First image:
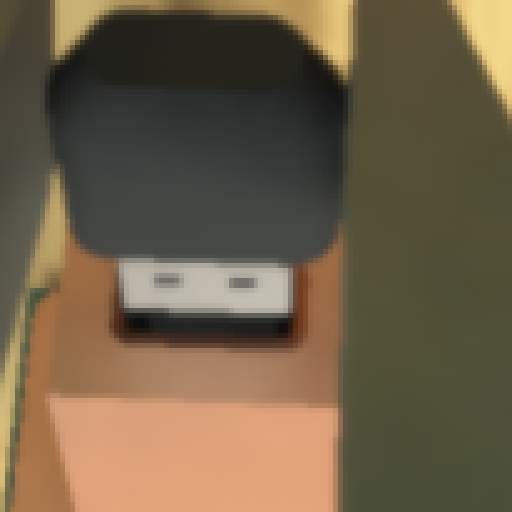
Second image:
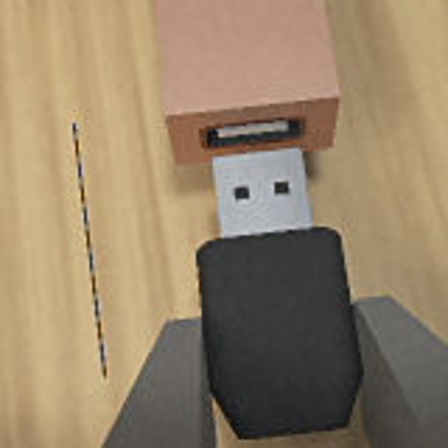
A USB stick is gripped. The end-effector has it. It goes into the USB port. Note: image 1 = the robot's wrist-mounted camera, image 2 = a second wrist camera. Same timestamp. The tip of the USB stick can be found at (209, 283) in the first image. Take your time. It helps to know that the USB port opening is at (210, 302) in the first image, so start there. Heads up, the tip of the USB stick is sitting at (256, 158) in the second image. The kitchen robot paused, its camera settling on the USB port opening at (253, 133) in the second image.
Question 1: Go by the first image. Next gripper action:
It's lined up and straight, so guide it straight in.
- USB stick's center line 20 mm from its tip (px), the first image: (201, 165)
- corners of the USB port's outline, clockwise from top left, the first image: (128, 266), (297, 273), (294, 339), (122, 332)
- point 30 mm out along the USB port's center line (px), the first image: (199, 124)
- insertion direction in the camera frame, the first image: [-0.03, 0.55, 0.84]
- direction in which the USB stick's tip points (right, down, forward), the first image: [-0.03, 0.55, 0.84]
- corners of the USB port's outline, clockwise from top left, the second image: (205, 129), (300, 119), (298, 136), (208, 146)
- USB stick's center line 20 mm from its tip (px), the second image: (275, 301)
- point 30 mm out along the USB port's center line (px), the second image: (281, 349)
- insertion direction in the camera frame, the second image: [-0.10, -0.91, 0.39]
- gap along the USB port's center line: 3.9 mm
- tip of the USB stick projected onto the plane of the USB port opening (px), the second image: (253, 133)
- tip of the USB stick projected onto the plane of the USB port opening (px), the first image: (210, 303)
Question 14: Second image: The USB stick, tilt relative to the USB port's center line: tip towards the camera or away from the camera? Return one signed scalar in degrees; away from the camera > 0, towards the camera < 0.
0
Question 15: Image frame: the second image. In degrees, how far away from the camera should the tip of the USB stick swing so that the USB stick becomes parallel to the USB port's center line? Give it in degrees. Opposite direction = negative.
0
